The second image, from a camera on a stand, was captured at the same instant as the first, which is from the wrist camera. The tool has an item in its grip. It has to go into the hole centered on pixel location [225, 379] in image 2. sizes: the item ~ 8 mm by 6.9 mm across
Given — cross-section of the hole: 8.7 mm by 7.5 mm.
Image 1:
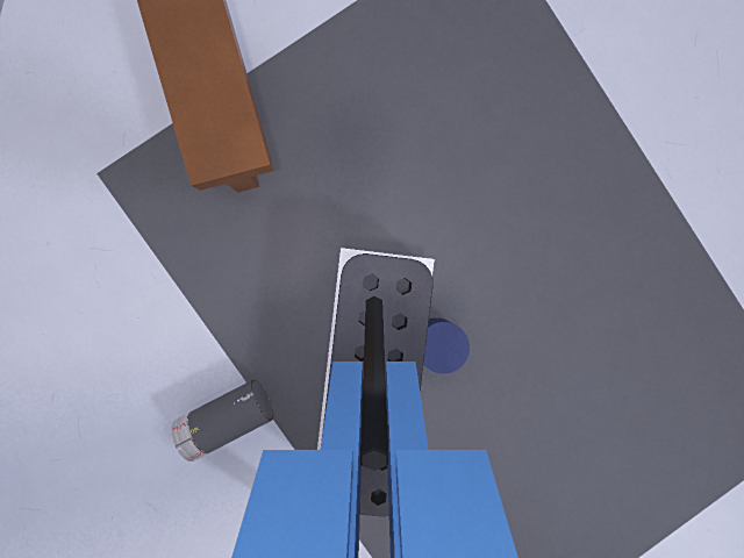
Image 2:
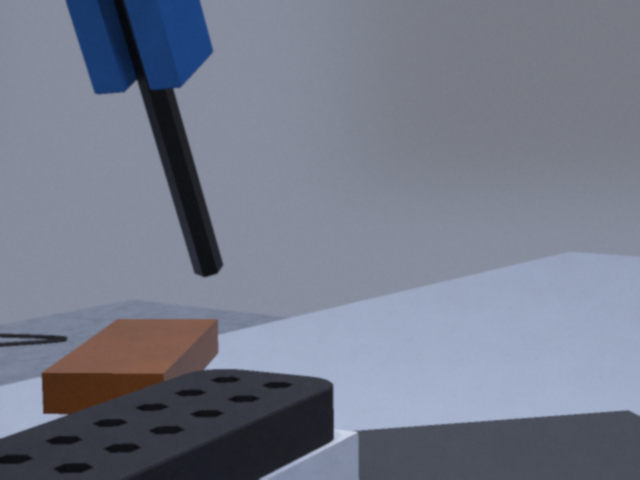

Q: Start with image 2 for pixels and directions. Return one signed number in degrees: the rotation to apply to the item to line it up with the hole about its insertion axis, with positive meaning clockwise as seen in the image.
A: 8

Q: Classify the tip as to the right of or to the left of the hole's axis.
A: left

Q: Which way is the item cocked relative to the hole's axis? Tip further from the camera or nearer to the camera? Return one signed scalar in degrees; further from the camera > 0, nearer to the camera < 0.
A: 21

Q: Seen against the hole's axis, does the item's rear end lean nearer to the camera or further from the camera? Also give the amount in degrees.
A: nearer, 21°

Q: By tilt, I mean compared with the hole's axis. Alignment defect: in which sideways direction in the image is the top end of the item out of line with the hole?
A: Left

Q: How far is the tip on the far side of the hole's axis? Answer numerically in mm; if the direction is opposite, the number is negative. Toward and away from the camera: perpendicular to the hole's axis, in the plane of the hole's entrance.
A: -7

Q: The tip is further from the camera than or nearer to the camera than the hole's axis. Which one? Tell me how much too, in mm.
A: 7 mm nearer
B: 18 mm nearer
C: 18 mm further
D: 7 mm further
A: A
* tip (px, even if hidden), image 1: (374, 303)
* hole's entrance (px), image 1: (370, 282)
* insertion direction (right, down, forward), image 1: [-0.06, -0.02, 1.00]
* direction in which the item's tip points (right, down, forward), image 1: [0.00, -0.43, 0.90]
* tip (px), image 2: (209, 270)
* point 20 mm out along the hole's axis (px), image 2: (224, 307)
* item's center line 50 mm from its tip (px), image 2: (159, 99)
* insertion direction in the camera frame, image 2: [0.01, 0.99, 0.11]
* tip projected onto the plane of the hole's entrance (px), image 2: (212, 385)
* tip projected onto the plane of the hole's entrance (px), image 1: (370, 298)
